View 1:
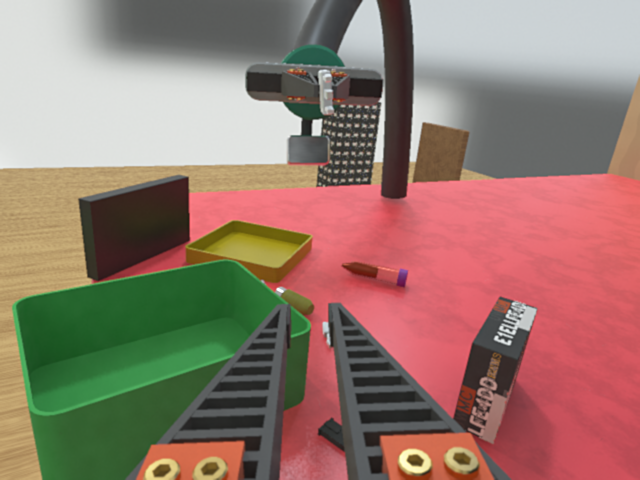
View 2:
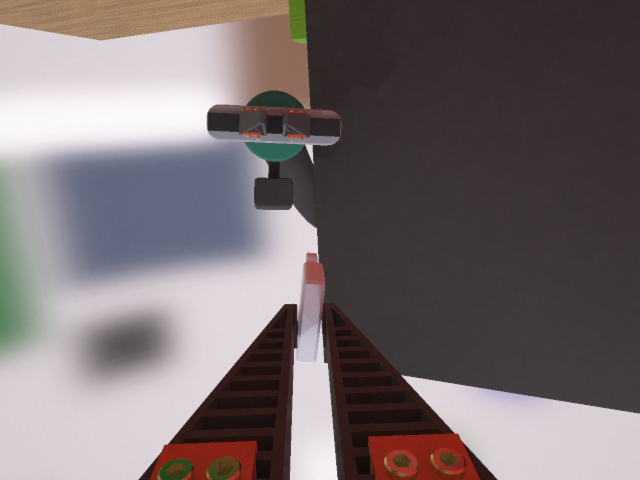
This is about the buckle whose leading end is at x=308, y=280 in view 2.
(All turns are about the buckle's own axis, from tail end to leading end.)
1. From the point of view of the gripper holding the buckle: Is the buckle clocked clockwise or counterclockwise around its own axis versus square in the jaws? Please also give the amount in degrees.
7.0° clockwise
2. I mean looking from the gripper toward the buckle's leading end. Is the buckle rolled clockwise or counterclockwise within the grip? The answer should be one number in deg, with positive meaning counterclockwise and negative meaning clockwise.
-7.0
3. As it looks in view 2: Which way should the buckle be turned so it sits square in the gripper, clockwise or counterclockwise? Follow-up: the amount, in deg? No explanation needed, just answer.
7.0° counterclockwise
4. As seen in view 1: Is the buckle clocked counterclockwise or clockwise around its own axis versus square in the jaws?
Counterclockwise
